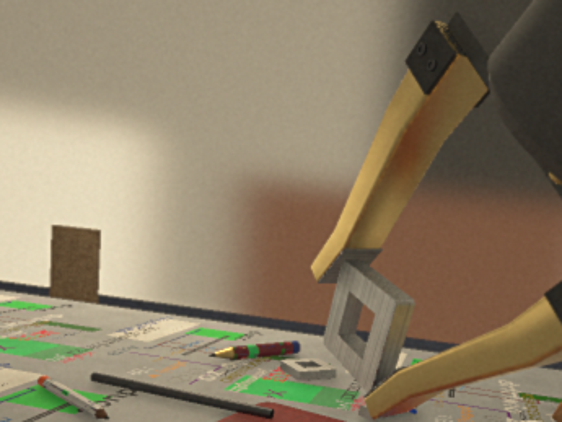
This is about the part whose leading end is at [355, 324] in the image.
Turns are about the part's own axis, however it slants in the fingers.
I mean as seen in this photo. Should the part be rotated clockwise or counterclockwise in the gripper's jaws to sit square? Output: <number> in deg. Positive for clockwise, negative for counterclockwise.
31
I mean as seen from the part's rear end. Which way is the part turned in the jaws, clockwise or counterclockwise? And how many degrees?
31 degrees clockwise
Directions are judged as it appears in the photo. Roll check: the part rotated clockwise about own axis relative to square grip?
no
